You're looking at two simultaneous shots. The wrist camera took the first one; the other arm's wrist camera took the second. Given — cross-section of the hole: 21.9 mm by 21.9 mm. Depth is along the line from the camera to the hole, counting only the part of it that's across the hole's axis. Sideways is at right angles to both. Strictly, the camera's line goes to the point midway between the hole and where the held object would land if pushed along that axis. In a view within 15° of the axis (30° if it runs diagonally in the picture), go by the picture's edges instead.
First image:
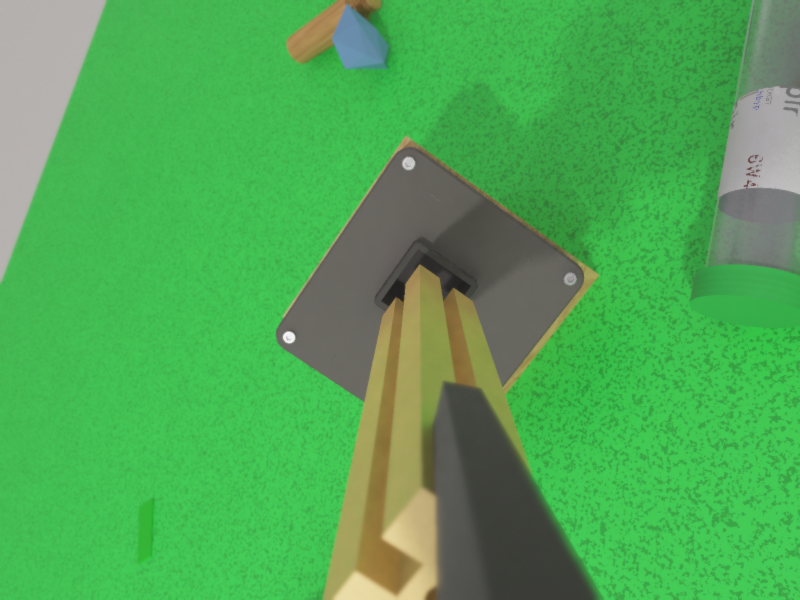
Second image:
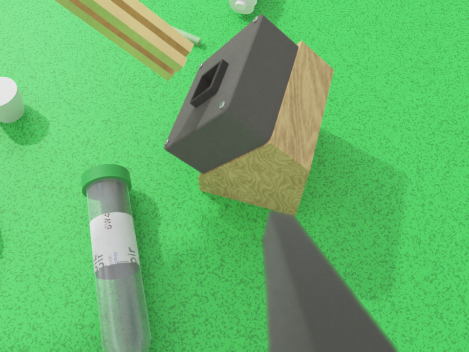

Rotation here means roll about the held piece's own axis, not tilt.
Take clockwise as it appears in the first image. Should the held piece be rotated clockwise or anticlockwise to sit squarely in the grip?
anticlockwise
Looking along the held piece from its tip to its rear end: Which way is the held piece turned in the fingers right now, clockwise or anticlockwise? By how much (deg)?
anticlockwise, 24°
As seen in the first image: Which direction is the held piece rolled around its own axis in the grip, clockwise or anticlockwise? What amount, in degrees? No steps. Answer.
clockwise, 24°
